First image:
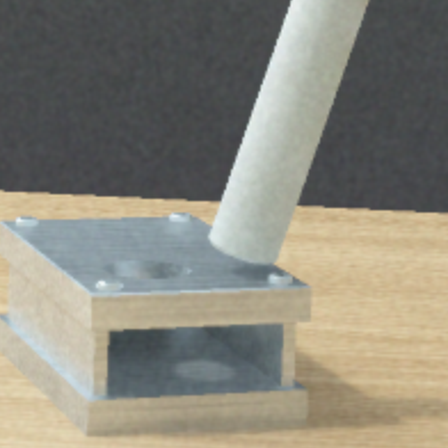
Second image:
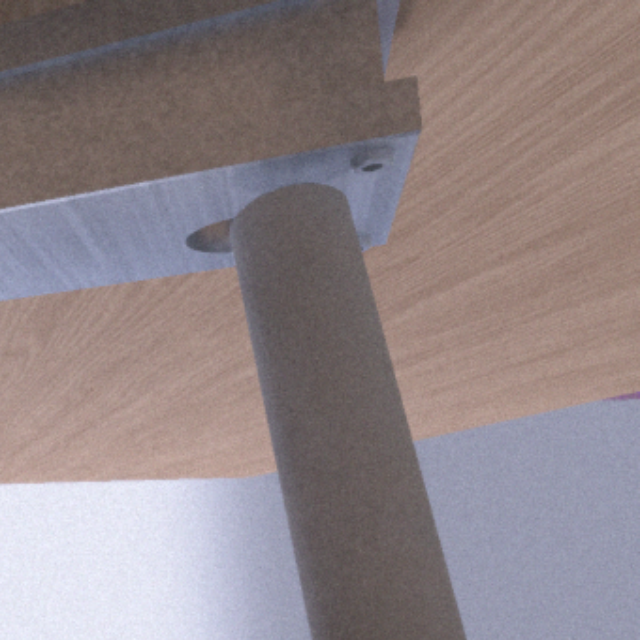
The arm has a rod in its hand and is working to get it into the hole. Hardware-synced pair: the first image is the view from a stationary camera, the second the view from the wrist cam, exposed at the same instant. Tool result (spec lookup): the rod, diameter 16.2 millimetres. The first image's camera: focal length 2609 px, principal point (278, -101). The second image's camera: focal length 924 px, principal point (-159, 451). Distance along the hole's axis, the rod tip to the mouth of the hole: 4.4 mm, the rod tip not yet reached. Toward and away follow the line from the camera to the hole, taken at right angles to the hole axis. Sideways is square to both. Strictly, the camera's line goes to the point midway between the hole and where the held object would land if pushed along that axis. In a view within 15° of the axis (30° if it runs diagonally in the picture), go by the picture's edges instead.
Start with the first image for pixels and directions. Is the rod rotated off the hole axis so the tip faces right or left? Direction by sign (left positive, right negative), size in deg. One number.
17
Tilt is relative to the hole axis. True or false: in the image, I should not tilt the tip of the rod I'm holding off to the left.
True
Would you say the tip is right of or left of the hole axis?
right
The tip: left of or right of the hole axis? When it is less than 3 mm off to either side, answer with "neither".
right
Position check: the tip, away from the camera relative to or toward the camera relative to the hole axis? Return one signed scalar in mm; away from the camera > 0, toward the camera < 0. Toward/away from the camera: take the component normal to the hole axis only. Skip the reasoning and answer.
0.6
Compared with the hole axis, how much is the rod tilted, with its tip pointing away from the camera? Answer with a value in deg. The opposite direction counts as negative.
1
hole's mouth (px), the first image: (147, 269)
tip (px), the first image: (241, 253)
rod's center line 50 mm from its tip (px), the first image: (314, 44)
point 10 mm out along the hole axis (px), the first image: (148, 225)
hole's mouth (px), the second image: (245, 234)
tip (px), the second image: (286, 214)
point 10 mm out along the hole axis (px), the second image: (249, 290)
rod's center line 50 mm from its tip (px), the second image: (361, 534)
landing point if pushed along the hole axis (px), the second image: (283, 186)
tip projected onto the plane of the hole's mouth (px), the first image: (240, 272)
